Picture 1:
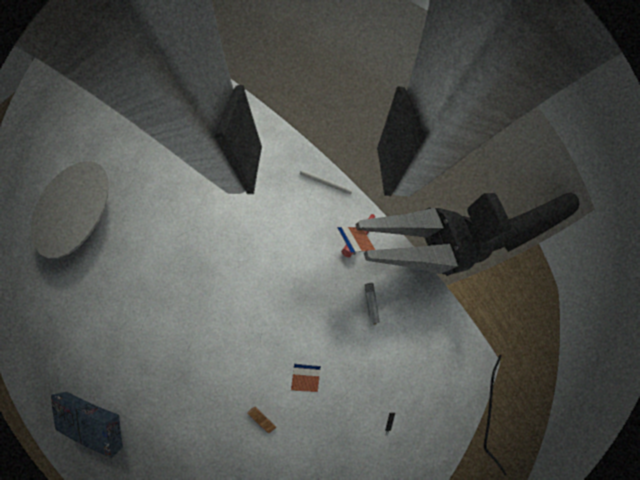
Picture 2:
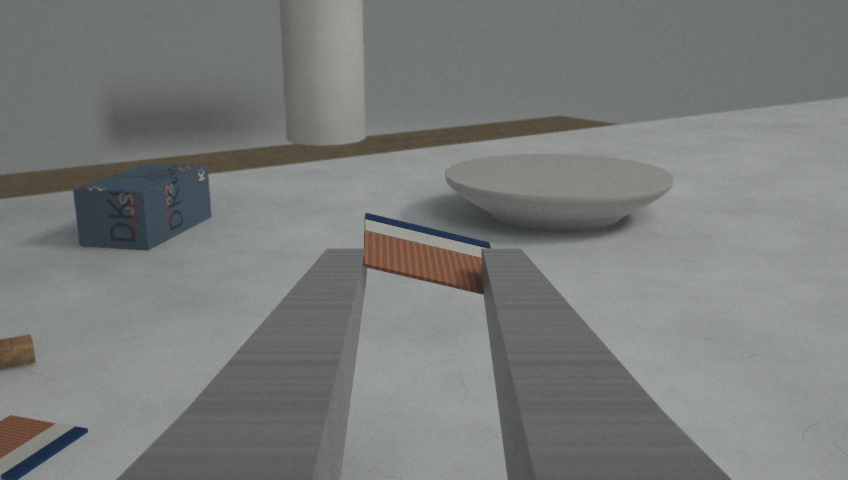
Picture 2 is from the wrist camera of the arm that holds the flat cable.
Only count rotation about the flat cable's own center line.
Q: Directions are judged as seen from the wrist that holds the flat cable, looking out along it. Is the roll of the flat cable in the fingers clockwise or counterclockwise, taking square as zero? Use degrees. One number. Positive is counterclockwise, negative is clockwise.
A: -15
